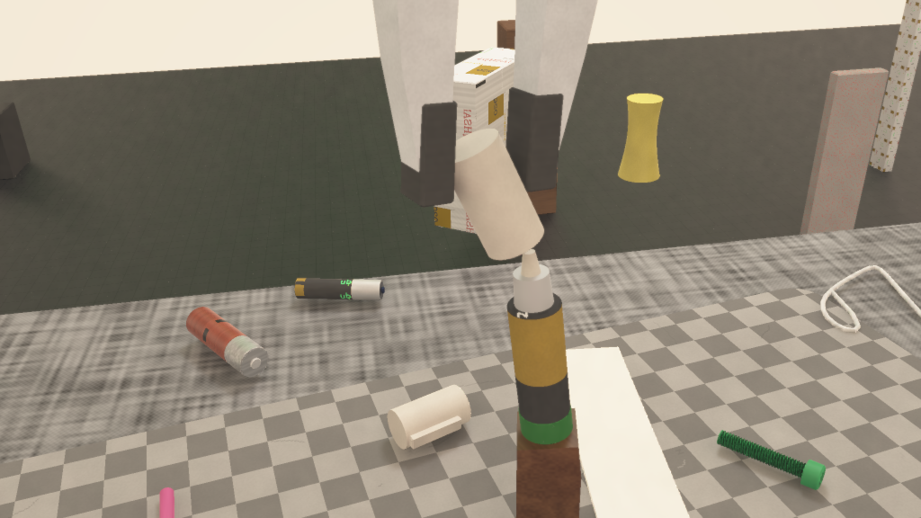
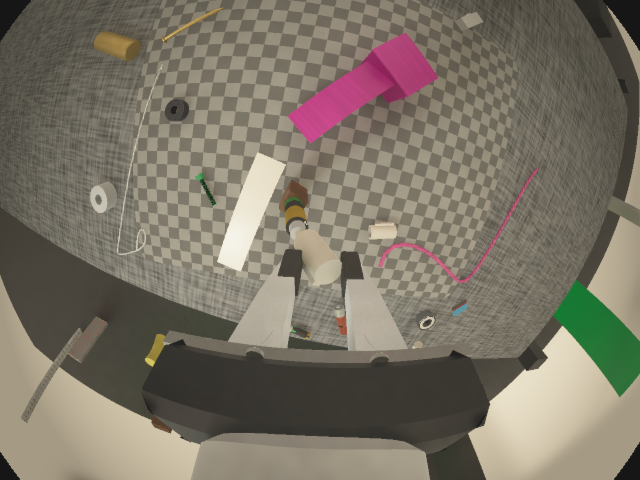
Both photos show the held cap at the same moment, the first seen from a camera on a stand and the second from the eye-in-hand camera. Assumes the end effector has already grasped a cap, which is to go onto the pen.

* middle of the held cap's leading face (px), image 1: (515, 242)
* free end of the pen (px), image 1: (528, 251)
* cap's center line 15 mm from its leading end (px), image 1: (491, 193)
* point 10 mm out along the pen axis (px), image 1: (525, 216)
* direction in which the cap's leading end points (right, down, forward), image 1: [0.43, 0.79, 0.44]
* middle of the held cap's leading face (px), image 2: (306, 240)
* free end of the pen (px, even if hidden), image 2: (298, 238)
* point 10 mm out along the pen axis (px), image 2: (300, 246)
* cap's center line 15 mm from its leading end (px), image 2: (317, 256)
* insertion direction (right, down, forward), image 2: [-0.14, -0.49, 0.86]
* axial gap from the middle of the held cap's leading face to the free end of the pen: 0.0045 m
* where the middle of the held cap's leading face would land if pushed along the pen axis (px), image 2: (305, 237)
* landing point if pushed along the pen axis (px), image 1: (517, 257)
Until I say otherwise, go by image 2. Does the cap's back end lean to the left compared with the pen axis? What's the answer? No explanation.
no
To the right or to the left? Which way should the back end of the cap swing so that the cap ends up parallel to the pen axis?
left
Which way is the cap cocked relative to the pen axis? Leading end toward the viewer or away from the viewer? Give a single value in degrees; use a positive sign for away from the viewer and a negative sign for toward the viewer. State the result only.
-10
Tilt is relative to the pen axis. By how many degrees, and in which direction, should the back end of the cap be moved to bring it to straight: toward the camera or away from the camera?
10°, toward the camera
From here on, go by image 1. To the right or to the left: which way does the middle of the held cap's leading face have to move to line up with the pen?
right
